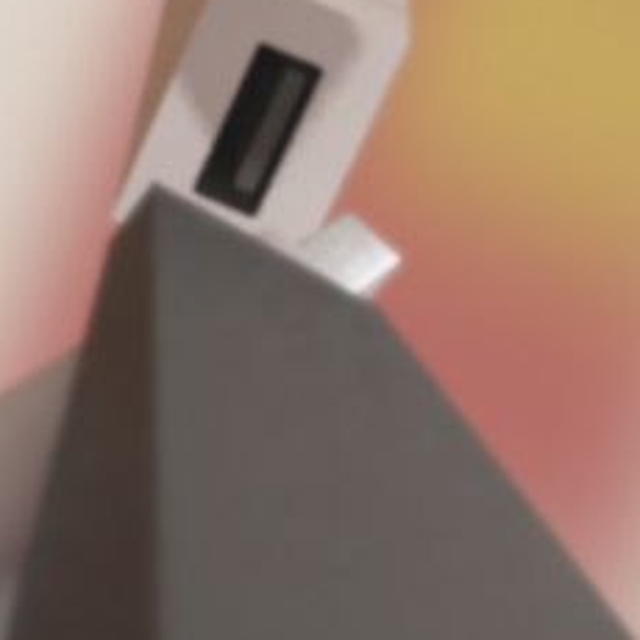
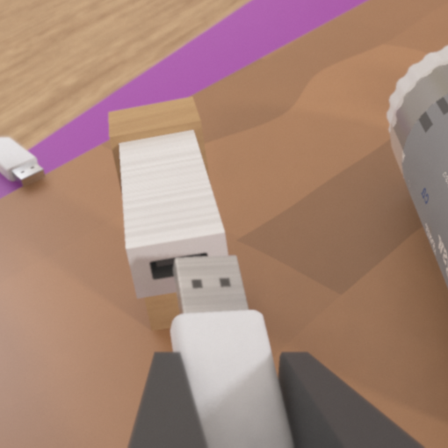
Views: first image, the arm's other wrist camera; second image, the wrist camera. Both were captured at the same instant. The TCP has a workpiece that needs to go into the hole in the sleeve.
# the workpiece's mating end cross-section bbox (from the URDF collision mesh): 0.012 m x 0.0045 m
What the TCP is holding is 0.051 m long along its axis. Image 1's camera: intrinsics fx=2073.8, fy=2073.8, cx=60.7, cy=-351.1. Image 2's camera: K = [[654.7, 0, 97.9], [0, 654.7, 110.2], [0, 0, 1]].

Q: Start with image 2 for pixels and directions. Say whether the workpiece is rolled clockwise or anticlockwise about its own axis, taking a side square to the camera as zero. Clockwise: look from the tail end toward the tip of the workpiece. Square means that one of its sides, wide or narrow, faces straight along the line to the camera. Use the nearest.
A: clockwise
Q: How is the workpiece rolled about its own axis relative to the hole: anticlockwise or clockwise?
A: clockwise
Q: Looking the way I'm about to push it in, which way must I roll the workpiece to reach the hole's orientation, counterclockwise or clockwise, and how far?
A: Counterclockwise, 11°.
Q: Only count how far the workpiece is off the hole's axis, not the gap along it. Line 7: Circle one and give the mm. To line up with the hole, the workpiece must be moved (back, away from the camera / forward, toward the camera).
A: Back, away from the camera, 7.0 mm
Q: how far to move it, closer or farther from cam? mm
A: farther, 7.0 mm
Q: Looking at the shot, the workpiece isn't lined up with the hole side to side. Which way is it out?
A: Right
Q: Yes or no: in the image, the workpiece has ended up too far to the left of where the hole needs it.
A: No
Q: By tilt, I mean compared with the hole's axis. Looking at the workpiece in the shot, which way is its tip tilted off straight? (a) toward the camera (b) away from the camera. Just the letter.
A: a
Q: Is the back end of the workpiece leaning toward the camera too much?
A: No
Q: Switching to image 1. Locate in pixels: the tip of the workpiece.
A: (322, 299)
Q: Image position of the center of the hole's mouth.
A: (257, 131)
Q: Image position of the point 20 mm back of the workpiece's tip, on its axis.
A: (183, 402)
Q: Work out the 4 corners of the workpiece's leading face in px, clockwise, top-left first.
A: (349, 208), (402, 259), (297, 388), (246, 337)
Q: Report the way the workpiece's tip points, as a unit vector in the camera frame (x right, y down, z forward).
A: [0.50, -0.02, 0.86]
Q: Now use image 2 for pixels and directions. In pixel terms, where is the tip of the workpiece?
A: (204, 261)
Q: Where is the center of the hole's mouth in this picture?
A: (179, 266)
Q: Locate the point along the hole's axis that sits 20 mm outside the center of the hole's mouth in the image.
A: (192, 333)
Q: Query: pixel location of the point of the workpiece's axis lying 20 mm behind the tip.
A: (223, 364)
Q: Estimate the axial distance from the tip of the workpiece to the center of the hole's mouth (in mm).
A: 8.9
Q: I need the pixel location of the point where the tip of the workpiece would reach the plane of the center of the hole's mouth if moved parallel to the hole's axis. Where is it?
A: (197, 235)
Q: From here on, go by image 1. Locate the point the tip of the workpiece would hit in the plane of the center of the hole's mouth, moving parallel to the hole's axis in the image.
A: (325, 231)
